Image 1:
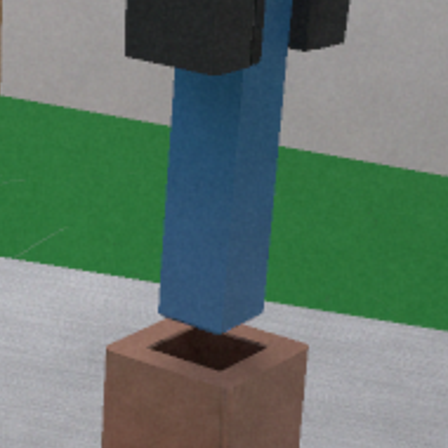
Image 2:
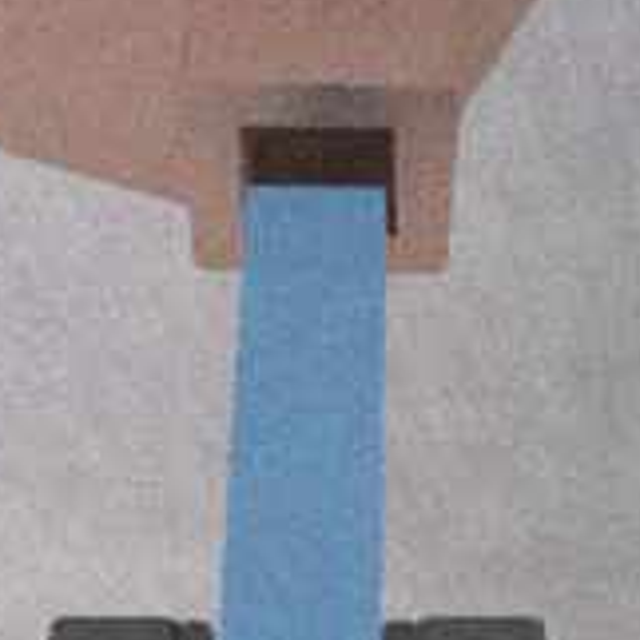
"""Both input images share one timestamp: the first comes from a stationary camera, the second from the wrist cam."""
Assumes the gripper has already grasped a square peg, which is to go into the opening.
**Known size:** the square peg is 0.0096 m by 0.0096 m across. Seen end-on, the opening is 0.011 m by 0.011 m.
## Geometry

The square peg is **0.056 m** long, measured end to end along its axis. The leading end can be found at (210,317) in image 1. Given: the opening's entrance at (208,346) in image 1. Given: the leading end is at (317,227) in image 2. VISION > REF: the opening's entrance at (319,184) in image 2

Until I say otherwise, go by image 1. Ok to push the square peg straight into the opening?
Yes. It's lined up and straight, so slide it straight in.
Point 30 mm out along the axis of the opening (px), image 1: (224,117)
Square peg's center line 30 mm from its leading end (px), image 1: (229,85)
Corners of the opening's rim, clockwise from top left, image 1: (148,347), (197,324), (267,346), (219,370)
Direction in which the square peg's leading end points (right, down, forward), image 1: [-0.07, 0.91, 0.40]
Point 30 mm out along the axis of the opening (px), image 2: (306,535)
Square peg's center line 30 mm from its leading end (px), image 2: (304,593)
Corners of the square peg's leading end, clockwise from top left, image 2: (256,186), (376,188), (374,266), (260,264)
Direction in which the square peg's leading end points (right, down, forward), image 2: [0.02, -0.86, 0.51]
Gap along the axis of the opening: 0.40 cm
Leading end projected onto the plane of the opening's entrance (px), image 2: (318,185)
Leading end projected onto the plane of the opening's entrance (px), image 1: (208,347)
